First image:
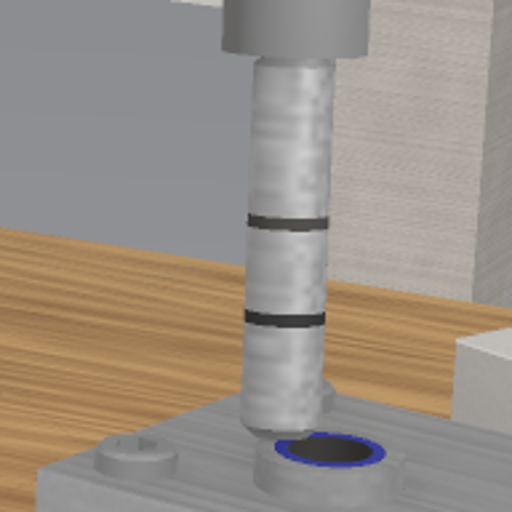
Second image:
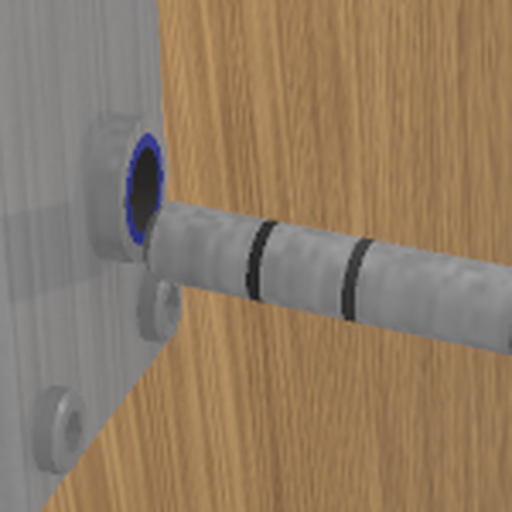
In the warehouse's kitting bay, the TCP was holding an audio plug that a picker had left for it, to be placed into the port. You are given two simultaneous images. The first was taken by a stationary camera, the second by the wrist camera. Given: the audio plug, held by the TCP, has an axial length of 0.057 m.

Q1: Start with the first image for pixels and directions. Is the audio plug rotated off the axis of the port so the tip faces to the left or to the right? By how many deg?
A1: 1° right
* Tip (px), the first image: (280, 434)
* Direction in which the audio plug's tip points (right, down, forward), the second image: [-0.87, -0.20, 0.45]
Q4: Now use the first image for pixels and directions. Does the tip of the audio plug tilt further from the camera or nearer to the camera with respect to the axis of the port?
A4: Nearer
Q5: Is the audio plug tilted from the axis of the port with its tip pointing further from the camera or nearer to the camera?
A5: Nearer
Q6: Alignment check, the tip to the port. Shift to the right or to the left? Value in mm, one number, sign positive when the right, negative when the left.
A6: +4.0
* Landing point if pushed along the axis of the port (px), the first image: (279, 439)
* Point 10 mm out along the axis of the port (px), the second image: (269, 199)
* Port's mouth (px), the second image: (144, 189)
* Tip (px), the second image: (154, 238)
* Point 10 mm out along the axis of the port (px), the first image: (338, 326)
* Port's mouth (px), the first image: (330, 450)
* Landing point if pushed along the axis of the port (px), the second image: (149, 237)
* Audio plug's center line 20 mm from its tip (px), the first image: (289, 181)
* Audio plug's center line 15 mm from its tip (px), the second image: (336, 275)
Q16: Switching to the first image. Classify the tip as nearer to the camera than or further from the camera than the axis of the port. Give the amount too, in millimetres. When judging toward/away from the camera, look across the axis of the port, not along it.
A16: 1.8 mm further
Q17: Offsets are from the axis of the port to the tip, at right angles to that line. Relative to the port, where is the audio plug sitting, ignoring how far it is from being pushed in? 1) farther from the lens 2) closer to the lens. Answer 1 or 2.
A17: 1
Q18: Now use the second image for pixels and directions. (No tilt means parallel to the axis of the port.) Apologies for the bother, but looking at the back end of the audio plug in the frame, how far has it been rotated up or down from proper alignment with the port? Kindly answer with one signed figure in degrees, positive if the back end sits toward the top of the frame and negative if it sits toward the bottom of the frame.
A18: -6°
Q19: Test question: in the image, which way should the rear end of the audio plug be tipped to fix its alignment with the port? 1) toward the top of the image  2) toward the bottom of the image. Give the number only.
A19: 1
